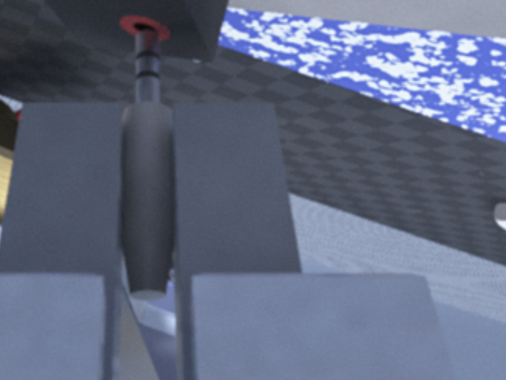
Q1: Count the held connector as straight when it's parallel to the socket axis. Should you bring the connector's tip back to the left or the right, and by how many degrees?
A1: The right, 13°
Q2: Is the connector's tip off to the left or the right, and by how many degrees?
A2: The left, 13°
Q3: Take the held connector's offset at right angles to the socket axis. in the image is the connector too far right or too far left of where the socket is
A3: too far right
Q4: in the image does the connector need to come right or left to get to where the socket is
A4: left
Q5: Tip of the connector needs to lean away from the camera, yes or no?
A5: No
